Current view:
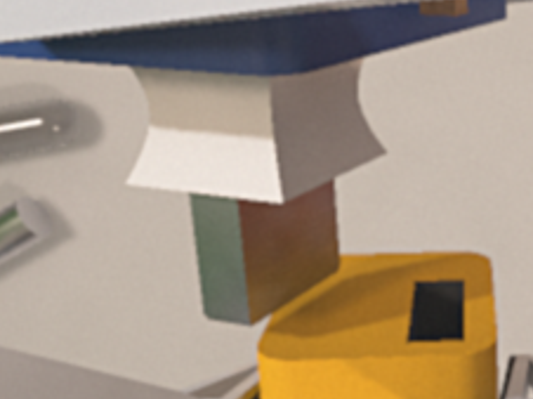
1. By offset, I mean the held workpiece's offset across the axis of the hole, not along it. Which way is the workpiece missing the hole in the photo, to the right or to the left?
It's missing it to the left.
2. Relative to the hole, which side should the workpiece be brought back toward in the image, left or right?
Right
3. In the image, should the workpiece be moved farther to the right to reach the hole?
Yes
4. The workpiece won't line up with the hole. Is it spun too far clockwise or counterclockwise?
It's spun 25° too far clockwise.
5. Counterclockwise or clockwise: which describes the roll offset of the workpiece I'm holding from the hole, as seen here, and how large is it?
Clockwise, 25°.
